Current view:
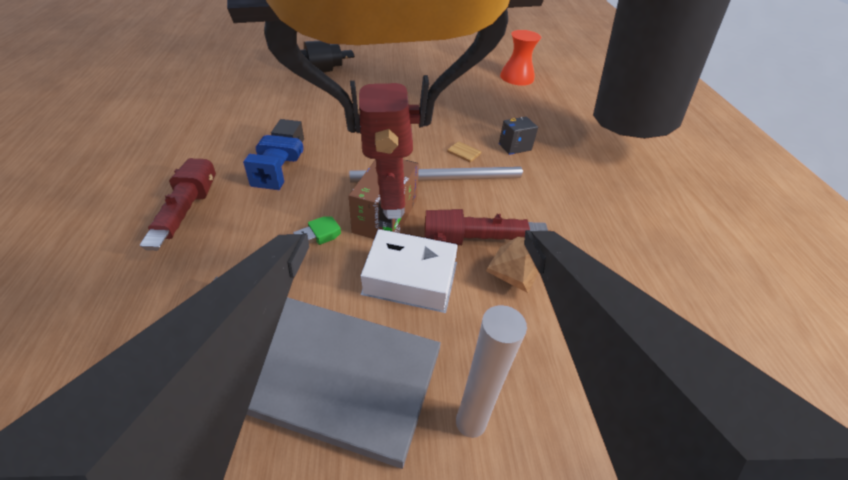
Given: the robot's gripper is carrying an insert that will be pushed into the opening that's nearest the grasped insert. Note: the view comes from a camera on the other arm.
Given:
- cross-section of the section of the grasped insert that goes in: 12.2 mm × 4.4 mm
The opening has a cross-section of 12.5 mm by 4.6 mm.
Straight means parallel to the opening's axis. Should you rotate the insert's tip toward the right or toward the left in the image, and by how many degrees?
Toward the left, 2.1°
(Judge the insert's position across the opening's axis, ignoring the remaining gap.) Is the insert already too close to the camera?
No
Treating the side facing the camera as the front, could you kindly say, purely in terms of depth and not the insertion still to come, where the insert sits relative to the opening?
Behind it
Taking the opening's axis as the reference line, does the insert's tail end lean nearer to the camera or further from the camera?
Nearer
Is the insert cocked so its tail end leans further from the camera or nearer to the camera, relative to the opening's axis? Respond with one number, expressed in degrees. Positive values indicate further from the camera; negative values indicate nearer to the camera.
-7.4
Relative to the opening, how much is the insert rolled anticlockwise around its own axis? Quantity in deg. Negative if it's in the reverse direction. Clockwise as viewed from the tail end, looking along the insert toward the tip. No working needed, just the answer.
15.8
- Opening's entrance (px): (394,247)
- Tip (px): (394,215)
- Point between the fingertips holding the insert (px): (389,126)
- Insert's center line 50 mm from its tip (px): (388,157)
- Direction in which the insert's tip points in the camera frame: [-0.01, 0.51, 0.86]
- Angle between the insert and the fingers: 13.8 deg
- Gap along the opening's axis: 27 mm
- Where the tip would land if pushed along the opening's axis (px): (395,243)
